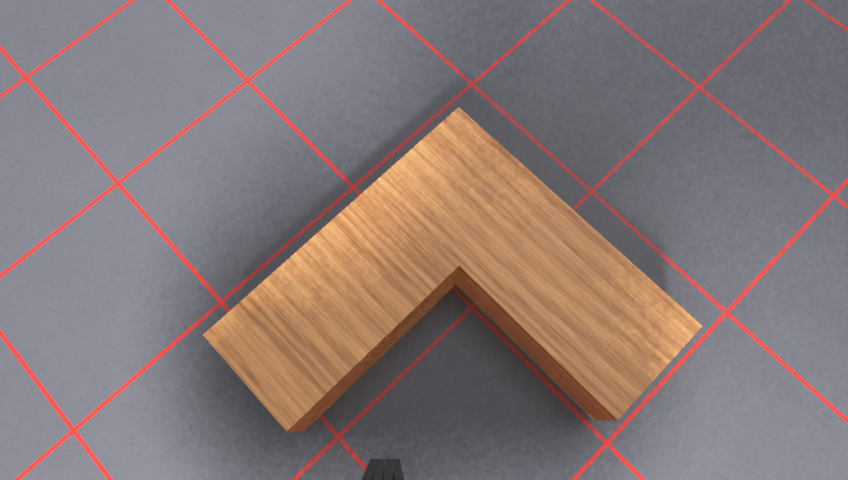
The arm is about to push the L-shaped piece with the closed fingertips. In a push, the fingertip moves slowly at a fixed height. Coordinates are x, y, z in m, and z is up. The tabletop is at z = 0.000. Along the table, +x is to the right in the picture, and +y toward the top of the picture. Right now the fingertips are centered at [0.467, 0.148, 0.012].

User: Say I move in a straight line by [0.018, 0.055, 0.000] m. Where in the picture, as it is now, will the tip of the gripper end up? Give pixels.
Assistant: [465, 227]

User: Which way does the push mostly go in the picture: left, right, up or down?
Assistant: up

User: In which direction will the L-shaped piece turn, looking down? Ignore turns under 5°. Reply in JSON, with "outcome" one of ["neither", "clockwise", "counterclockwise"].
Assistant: {"outcome": "neither"}

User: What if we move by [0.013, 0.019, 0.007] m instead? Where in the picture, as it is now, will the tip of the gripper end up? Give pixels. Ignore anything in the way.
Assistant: [442, 376]
